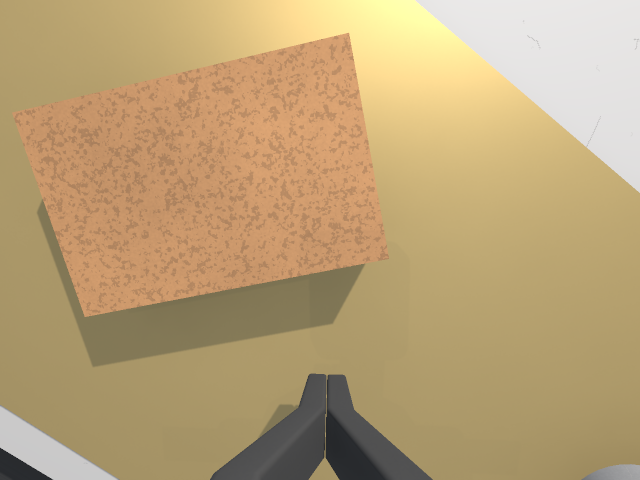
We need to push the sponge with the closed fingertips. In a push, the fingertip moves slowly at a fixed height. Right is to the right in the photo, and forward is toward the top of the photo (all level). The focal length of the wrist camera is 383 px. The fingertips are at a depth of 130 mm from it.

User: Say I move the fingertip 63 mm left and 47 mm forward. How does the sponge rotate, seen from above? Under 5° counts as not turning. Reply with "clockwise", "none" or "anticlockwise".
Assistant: clockwise

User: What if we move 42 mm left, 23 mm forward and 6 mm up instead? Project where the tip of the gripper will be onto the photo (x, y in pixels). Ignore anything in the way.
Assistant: (191, 341)

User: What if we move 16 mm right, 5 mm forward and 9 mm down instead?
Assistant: (372, 371)
